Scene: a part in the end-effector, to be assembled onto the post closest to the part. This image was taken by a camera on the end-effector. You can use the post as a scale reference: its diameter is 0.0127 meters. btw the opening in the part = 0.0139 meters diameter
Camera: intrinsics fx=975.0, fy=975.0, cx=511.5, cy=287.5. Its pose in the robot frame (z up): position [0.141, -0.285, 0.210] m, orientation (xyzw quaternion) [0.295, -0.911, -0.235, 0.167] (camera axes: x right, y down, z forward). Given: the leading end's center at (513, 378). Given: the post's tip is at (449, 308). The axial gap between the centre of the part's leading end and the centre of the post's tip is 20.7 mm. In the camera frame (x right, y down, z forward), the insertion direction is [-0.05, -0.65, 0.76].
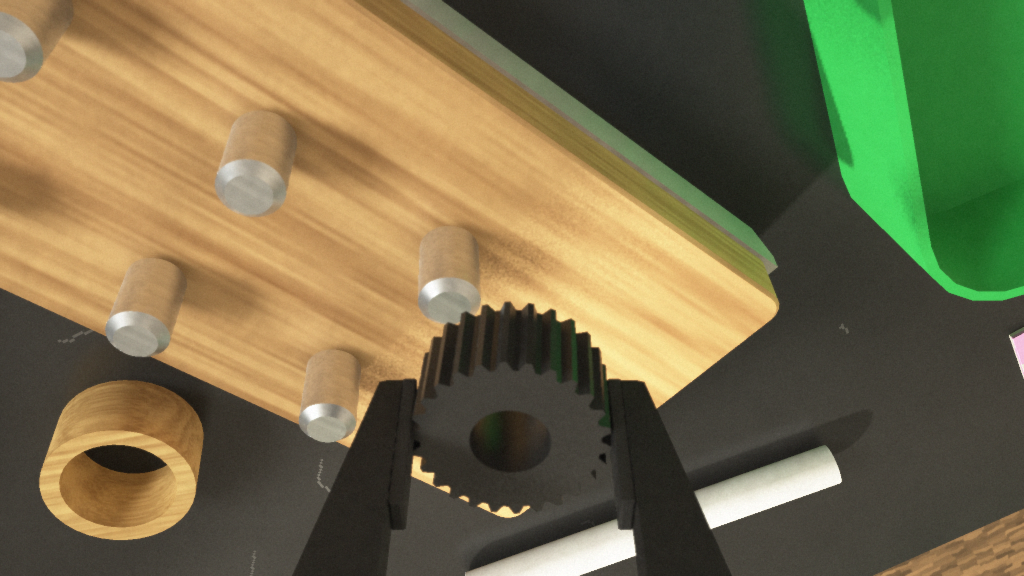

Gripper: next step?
Tilt the part's back end 5 deg right and 7 deg to the far side, pivoting on its leading end. Shift the part 12 mm left and 1 mm to the far side. Then guide it straight on.
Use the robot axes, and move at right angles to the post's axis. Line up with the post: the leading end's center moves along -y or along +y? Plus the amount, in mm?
+y, 8 mm
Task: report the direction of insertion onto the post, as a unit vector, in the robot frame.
[0.00, -0.18, -0.98]
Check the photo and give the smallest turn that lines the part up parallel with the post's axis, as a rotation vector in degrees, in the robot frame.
[-2, -8, 2]
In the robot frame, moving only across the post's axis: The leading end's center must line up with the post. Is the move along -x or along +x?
+x
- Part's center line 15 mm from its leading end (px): (510, 433)
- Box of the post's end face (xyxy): [427, 291, 471, 324]
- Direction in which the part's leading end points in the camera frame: [0.04, -0.55, 0.84]
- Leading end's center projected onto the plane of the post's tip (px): (508, 303)
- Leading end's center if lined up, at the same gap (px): (449, 382)
